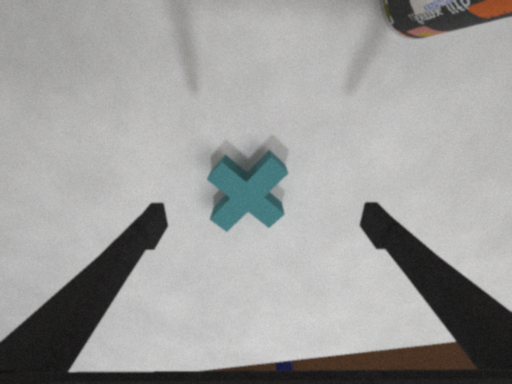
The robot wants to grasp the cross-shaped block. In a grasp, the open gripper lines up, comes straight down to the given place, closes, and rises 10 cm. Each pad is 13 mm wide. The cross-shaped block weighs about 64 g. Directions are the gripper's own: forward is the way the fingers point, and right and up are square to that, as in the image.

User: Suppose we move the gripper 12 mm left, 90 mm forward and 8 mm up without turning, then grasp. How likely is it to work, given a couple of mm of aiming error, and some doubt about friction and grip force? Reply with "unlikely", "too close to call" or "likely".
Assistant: unlikely

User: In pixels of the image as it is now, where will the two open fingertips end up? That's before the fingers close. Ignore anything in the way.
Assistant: (185, 154) and (307, 154)

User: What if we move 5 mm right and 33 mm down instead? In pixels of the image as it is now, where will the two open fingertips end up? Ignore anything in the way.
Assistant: (183, 259) and (359, 259)

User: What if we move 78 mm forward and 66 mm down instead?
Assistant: (204, 230) and (315, 230)

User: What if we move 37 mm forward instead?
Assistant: (184, 187) and (339, 187)

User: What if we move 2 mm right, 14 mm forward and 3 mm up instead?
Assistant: (177, 197) and (356, 197)

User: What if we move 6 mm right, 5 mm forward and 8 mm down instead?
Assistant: (181, 221) and (365, 221)

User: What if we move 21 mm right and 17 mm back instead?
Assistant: (196, 232) and (417, 232)

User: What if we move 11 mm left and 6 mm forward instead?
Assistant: (150, 209) and (338, 209)

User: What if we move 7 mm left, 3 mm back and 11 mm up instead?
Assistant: (147, 199) and (354, 199)
